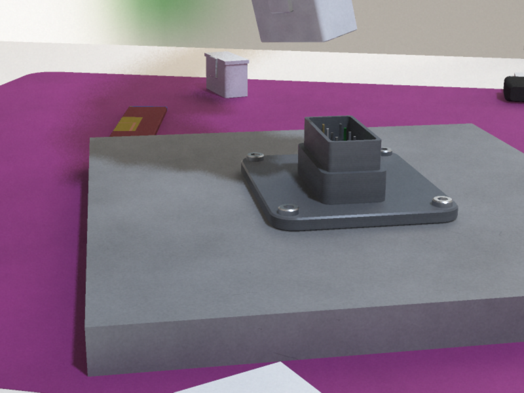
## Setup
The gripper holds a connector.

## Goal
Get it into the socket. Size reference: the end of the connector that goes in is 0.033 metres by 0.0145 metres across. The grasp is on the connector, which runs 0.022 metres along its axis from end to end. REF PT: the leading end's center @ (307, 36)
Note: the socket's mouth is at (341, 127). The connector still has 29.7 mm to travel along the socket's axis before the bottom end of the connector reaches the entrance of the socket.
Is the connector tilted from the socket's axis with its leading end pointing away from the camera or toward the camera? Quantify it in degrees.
2.5 deg away
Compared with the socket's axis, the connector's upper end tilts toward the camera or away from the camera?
toward
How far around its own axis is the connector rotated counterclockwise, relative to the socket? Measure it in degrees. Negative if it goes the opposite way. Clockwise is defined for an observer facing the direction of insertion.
27.2
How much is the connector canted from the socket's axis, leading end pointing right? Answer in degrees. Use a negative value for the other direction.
13.1
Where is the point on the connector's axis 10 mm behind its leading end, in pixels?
(301, 5)
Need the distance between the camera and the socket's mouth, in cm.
29.8 cm
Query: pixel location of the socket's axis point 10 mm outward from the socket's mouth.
(342, 97)
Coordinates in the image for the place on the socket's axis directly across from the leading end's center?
(344, 36)
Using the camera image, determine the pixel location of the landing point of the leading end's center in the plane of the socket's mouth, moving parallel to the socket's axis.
(305, 127)
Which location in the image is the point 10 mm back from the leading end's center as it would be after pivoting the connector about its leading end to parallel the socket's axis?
(308, 4)
